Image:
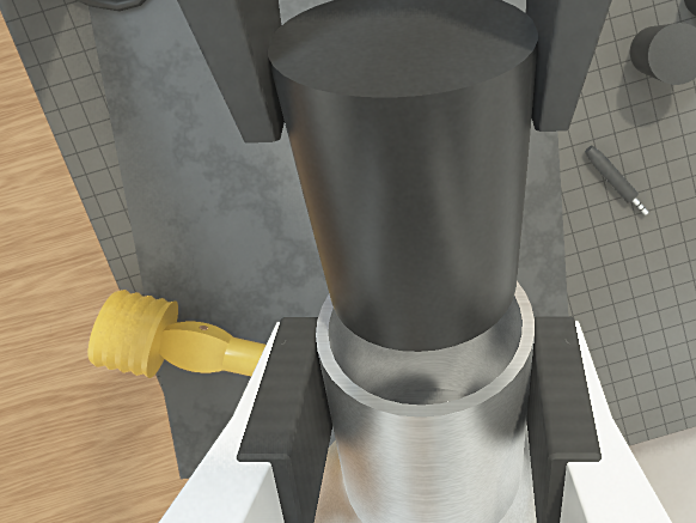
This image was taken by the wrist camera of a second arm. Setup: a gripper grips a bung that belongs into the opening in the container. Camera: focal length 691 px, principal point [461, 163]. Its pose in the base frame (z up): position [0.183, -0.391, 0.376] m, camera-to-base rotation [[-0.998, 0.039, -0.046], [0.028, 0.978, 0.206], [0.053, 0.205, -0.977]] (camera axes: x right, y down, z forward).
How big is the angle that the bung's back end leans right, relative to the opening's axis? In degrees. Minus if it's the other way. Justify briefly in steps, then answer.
Leading end at [423, 279]
30 mm back along its center line: [409, 106]
If it were straight, that would be at [415, 113]
The difference has a component of 5.1 px left
At about 7.85 px/mm, that's 5.1 / 7.85 = 0.6 mm
Its back end leans asin(0.6 / 30) = 1° that way, so its leading end points right
Answer: -1
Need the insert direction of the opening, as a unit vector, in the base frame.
[0.00, 0.91, -0.42]
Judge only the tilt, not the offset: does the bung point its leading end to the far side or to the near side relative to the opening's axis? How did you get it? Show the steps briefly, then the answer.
If it were straight, the bung would be seen about 44° from end-on
It's seen about 47° from end-on
Its back end leans 47 - 44 = 3° to the far side, so its leading end points to the near side
Answer: Near side
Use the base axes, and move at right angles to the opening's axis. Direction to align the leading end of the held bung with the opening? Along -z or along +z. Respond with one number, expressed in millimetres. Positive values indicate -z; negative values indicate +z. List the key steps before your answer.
Move right ≈ 0.0 mm, along [-1.00, -0.01, -0.02]
Move to the far side ≈ -0.1 mm, along [0.02, -0.42, -0.91]
z: 0.0 × -0.02 + -0.1 × -0.91 = 0.1 mm
Answer: -0.1
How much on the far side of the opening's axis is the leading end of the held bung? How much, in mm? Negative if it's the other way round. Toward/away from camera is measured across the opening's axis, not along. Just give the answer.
0.1
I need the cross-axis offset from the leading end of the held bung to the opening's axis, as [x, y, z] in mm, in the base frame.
[0.0, 0.0, 0.1]
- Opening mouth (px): [425, 320]
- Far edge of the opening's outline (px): [422, 252]
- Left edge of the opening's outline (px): [328, 326]
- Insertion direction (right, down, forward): [0.00, 0.80, 0.60]
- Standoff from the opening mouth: 9.3 mm
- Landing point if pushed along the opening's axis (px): [425, 319]
